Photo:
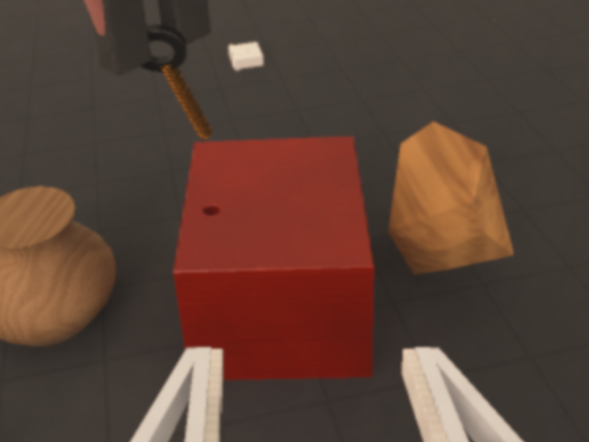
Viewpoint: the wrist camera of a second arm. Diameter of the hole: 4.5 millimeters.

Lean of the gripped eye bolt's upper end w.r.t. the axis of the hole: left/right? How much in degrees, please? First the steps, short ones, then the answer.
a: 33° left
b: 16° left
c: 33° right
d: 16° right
Lower end at [205, 133]
30 mm back along its center line: [162, 55]
If it were straight, that would be at [194, 32]
The difference has a component of 34.5 px left
At about 4.13 px/mm, that's 34.5 / 4.13 = 8.4 mm
Its upper end leans asin(8.4 / 30) = 16° that way, so its lower end points right
=> b

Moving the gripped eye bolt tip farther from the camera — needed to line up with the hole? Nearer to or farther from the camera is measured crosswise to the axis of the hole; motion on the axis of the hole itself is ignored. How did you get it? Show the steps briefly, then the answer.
Lower end at [205, 133], hole at [211, 209]
Gap along the axis ≈ 27.8 mm
Pushed straight in, it lands at [215, 215]
Its miss has a component of 6.8 px closer to the camera
Scale that way ≈ 2.23 px/mm
Offset = 6.8 / 2.23 = 3.0 mm
=> Yes

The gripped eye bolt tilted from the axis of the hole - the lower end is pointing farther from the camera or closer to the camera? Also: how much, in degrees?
13° farther
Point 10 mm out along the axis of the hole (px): [208, 181]
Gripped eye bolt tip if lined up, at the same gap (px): [202, 127]
